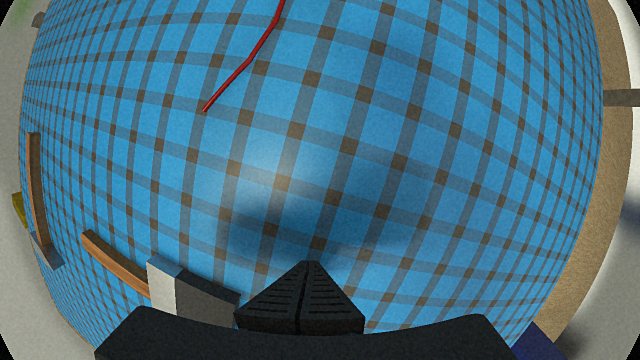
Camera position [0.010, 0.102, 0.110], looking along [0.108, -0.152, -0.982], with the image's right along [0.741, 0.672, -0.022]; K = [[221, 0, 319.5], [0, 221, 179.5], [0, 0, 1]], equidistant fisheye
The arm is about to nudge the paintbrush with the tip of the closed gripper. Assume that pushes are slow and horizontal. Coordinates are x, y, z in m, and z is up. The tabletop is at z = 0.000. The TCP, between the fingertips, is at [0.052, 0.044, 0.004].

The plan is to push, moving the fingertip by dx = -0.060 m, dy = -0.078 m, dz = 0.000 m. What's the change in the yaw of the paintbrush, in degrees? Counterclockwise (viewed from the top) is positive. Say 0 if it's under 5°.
0
